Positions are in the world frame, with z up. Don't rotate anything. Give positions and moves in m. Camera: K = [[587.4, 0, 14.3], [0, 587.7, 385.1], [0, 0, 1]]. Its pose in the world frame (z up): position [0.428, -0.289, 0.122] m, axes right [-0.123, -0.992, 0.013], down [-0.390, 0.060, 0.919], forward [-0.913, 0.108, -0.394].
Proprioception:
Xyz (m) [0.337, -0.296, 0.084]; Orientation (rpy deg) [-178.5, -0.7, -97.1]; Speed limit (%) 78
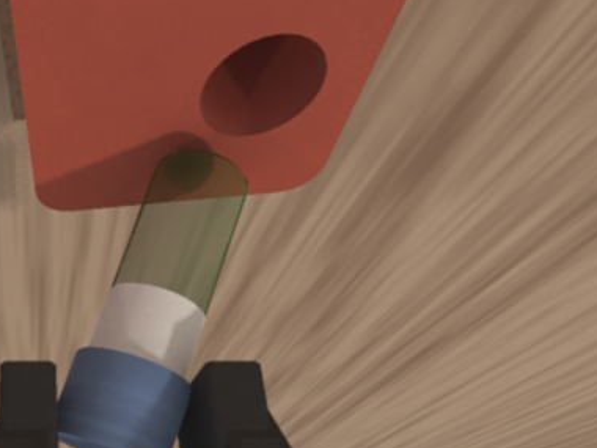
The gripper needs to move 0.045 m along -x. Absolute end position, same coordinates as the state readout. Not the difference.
[0.292, -0.296, 0.084]
